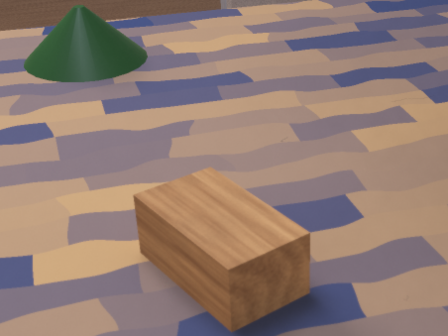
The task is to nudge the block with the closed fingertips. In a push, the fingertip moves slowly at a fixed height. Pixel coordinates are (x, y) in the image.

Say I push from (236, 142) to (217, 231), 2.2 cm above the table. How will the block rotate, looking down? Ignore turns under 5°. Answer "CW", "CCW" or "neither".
CCW
